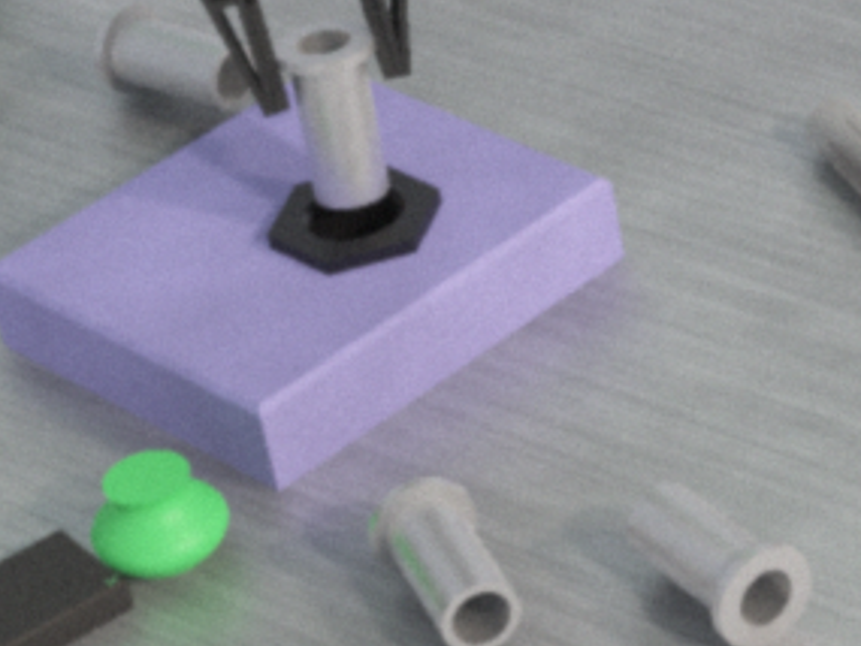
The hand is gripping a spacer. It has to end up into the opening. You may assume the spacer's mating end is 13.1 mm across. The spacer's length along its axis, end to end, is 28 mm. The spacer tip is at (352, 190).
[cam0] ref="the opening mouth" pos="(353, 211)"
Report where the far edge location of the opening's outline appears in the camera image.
(347, 187)
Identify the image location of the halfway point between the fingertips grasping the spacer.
(334, 84)
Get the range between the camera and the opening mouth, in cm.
68.8 cm
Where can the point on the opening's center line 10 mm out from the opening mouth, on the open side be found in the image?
(342, 162)
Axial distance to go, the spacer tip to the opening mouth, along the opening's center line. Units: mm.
3.1 mm
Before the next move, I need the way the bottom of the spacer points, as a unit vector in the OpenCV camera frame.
[0.13, 0.83, 0.55]
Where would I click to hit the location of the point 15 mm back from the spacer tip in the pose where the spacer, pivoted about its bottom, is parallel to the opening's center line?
(335, 117)
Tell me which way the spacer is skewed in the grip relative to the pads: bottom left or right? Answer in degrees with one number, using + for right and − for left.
-5
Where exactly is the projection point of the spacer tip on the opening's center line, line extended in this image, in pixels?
(349, 196)
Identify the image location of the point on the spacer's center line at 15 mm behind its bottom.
(336, 112)
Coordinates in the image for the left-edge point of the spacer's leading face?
(315, 197)
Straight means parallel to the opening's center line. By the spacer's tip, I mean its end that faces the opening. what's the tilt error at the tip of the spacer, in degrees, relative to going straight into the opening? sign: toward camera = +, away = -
+6°
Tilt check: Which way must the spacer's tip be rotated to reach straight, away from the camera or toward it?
The tip must be rotated 6° away from the camera.
